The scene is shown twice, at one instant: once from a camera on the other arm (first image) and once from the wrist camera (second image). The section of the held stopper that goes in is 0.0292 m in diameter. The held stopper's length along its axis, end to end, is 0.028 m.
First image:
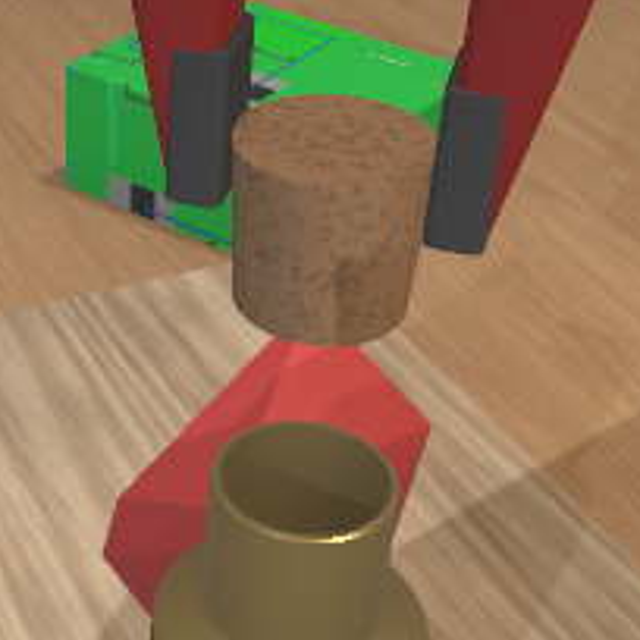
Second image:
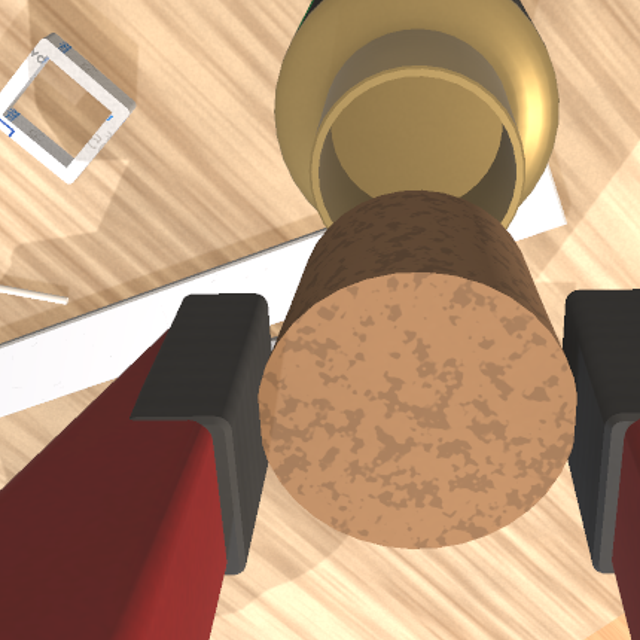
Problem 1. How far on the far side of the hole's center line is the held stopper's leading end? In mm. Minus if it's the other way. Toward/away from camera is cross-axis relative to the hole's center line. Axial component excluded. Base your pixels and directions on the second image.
2.9
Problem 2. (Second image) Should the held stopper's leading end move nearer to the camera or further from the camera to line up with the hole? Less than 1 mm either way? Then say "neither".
Nearer
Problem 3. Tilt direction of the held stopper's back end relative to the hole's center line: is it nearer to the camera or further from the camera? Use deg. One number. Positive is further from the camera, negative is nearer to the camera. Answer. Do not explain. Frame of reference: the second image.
0
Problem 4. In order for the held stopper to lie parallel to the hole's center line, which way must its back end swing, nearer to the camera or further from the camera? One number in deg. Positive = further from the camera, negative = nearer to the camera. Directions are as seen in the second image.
0
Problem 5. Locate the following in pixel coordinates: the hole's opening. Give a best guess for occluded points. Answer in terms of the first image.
(304, 476)
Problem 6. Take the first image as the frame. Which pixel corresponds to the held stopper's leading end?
(319, 296)
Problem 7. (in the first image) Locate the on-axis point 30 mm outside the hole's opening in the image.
(320, 335)
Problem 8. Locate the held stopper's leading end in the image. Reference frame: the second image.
(416, 301)
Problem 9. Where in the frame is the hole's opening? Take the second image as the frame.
(417, 176)
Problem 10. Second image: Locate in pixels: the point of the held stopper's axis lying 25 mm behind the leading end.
(417, 404)
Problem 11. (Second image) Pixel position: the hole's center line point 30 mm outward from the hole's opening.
(418, 249)
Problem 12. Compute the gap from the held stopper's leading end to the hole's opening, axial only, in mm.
39.3 mm
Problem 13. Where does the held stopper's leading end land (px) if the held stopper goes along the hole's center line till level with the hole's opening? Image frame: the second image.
(415, 195)
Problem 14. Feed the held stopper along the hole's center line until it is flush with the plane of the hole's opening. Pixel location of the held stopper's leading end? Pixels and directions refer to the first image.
(299, 486)
